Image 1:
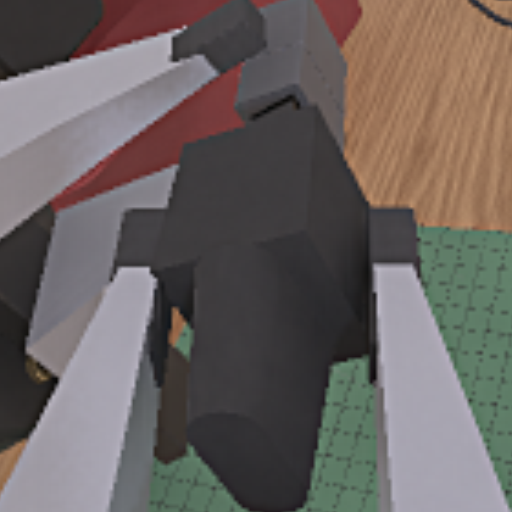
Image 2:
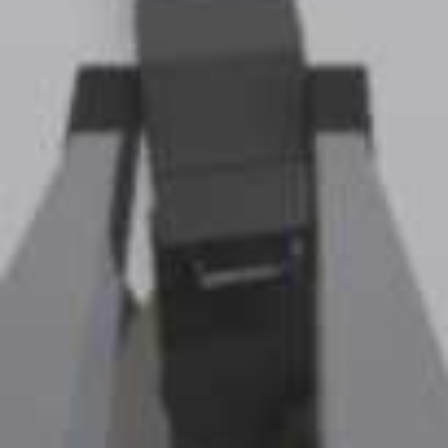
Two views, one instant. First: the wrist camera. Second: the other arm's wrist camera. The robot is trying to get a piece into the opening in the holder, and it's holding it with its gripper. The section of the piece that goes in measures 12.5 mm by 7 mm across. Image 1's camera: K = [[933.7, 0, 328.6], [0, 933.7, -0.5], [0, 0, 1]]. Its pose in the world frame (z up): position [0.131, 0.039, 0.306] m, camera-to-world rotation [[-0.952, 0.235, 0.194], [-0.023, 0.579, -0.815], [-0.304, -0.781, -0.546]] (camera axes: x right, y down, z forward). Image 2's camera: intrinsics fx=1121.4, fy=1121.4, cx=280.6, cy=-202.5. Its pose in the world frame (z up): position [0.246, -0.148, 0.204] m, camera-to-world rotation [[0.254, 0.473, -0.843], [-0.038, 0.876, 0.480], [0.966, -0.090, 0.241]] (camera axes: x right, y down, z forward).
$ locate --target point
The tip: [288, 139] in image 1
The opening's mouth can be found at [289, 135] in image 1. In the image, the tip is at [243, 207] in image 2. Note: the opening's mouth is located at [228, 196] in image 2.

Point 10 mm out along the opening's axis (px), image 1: [283, 185]
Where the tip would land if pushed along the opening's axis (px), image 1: [289, 125]

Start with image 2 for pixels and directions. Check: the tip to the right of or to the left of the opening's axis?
Right

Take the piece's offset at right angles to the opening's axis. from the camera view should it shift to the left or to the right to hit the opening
to the left
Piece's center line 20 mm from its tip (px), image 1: [274, 252]
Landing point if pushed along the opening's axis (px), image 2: [242, 188]
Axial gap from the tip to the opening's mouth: 2.9 mm
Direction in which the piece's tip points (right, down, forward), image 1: [0.04, -0.53, 0.85]
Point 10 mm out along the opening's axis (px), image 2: [233, 260]

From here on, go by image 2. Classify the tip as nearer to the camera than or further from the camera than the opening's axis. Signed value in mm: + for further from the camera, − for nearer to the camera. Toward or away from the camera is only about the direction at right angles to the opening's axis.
0.9

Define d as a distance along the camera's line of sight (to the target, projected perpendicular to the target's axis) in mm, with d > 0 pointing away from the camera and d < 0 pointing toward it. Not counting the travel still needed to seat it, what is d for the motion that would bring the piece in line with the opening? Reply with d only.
-0.9
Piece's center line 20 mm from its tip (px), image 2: [250, 327]
